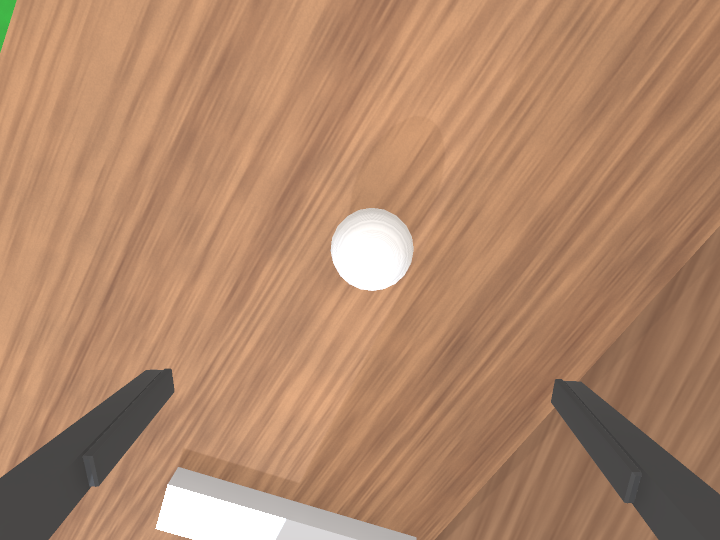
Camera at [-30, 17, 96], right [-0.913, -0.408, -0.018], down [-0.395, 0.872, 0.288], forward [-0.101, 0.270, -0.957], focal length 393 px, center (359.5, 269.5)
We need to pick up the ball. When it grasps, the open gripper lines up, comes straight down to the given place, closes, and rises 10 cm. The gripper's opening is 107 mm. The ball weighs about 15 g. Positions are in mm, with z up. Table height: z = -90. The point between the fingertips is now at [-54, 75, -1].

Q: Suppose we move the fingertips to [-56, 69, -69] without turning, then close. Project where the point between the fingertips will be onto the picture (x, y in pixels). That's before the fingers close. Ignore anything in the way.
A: [372, 288]

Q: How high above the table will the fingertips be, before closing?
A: 21 mm

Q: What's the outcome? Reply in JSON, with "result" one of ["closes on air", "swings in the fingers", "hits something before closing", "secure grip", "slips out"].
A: {"result": "slips out"}

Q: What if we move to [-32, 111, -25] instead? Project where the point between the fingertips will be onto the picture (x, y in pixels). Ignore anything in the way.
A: [265, 403]

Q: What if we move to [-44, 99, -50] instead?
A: [316, 354]

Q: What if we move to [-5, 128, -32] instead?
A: [189, 402]

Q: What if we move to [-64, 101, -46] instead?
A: [360, 382]
